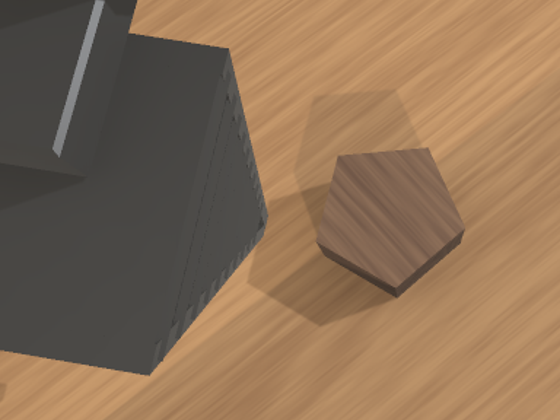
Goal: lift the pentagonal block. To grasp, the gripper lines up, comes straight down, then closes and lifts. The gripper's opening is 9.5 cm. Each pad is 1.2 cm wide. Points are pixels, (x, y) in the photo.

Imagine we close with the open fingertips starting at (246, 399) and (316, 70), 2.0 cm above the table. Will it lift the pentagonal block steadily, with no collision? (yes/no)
no
